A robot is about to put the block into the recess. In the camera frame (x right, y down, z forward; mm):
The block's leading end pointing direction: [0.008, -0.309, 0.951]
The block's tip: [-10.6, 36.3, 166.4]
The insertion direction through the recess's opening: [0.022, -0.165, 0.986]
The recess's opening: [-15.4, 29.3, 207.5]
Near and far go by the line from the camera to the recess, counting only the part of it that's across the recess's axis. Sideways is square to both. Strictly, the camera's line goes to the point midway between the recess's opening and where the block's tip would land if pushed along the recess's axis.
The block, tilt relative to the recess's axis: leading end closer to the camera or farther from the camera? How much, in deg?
8° closer
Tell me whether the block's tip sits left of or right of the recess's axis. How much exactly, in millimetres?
6 mm right
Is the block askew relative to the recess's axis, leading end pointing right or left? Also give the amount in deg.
3° left
